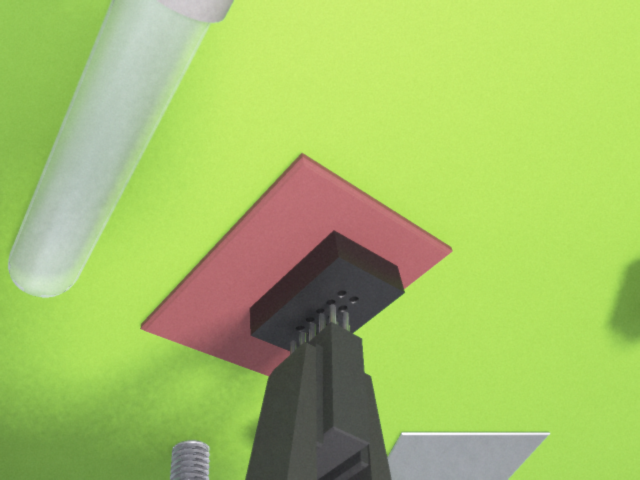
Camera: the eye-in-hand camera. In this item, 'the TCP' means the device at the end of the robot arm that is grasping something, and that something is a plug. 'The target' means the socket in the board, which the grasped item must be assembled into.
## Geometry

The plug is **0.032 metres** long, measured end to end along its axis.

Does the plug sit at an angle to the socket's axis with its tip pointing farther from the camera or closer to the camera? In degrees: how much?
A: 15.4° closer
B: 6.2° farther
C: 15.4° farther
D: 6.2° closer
B

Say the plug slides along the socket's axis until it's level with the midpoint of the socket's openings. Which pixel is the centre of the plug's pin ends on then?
(317, 321)

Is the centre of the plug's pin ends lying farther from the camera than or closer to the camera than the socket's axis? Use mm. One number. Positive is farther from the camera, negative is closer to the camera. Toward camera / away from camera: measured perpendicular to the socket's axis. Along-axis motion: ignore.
1.9

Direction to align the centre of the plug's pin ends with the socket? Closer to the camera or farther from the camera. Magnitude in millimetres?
1.9 mm closer

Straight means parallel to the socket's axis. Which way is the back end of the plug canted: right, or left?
It's canted left.

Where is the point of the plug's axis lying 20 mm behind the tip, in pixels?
(318, 405)

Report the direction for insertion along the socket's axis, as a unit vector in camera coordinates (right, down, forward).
[-0.11, -0.69, 0.71]

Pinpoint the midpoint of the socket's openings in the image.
(326, 314)

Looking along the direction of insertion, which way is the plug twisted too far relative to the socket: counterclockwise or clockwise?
counterclockwise

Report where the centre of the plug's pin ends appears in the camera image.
(318, 328)

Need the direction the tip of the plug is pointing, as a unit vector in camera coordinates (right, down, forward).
[0.00, -0.63, 0.78]

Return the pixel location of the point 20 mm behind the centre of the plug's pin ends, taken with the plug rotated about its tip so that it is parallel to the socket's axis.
(330, 410)

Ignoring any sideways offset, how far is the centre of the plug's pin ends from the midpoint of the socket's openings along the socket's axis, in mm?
2.0 mm

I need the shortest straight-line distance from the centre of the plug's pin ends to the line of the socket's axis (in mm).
2.8
